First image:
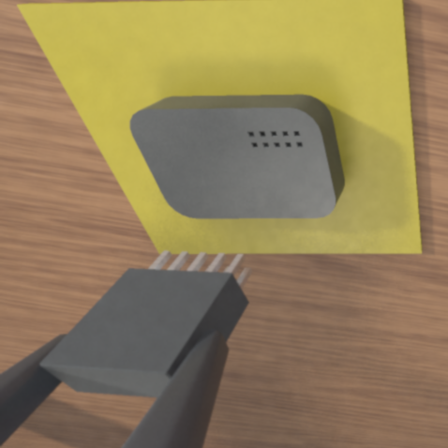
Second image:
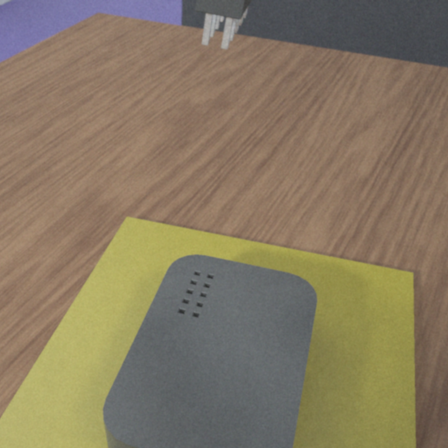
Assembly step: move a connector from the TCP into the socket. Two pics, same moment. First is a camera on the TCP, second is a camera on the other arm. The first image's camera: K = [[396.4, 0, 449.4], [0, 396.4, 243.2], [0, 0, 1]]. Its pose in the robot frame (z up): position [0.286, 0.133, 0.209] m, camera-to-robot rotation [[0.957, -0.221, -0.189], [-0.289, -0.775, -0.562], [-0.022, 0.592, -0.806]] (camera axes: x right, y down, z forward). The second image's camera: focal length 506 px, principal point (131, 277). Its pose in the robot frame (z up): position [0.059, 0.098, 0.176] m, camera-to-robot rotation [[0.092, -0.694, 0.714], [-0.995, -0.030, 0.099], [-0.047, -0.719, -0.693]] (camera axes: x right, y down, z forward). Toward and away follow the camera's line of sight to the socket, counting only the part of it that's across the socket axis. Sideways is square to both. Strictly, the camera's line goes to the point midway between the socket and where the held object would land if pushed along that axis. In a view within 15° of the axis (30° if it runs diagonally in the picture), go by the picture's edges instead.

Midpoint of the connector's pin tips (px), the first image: (208, 261)
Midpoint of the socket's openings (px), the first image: (275, 139)
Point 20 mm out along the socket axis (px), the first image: (256, 158)
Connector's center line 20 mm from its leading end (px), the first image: (163, 323)
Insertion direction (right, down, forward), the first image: [0.02, -0.59, 0.81]
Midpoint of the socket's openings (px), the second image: (196, 292)
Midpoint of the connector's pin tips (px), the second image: (224, 29)
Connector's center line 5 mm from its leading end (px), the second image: (228, 9)
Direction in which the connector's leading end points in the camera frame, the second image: [-0.03, 0.65, 0.76]
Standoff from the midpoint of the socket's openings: 85.9 mm
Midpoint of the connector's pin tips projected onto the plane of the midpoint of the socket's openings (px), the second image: (206, 266)
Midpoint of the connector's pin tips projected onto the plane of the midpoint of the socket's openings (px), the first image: (308, 138)
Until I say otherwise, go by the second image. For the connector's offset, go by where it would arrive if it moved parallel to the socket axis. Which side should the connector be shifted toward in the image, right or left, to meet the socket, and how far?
Left, 3.0 mm
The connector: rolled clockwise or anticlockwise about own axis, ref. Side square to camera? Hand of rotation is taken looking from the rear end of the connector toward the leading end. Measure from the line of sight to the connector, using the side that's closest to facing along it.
Clockwise
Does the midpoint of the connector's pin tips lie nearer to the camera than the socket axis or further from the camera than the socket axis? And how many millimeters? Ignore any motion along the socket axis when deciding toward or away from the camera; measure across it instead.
14.5 mm further
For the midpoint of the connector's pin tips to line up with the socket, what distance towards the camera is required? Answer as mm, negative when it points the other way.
14.5
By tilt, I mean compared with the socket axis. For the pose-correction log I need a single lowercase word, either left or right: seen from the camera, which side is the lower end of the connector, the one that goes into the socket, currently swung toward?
left
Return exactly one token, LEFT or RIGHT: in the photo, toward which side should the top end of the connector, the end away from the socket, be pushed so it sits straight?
LEFT
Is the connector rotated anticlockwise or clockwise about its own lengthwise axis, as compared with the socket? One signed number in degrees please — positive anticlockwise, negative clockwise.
0
